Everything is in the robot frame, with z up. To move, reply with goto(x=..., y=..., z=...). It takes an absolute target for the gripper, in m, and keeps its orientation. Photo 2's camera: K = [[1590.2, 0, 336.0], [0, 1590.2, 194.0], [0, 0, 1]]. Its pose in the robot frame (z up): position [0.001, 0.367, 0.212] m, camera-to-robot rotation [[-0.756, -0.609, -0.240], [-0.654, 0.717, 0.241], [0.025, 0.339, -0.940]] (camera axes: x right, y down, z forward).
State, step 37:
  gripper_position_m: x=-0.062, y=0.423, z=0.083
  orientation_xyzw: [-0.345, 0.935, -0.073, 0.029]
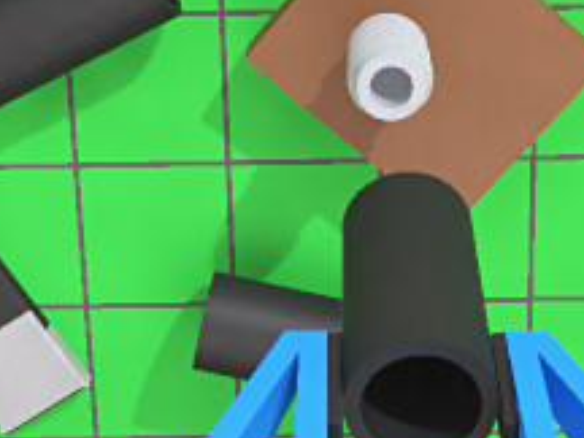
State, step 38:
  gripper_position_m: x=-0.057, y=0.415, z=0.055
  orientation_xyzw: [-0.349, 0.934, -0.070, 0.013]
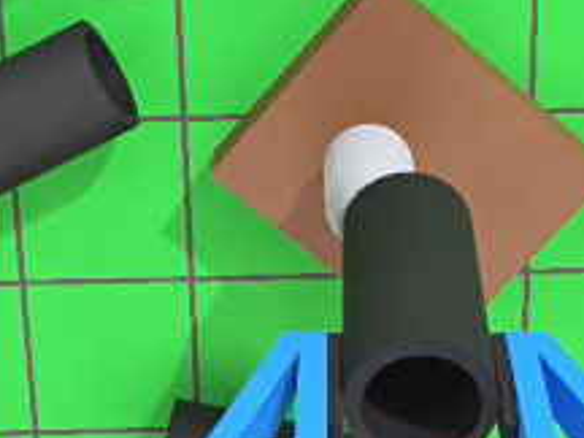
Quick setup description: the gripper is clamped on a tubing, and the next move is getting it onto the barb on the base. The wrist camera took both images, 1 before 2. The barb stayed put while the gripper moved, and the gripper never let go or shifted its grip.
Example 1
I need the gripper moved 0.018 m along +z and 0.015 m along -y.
goto(x=-0.057, y=0.400, z=0.073)

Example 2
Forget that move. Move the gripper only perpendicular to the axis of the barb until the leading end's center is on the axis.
goto(x=-0.054, y=0.417, z=0.055)
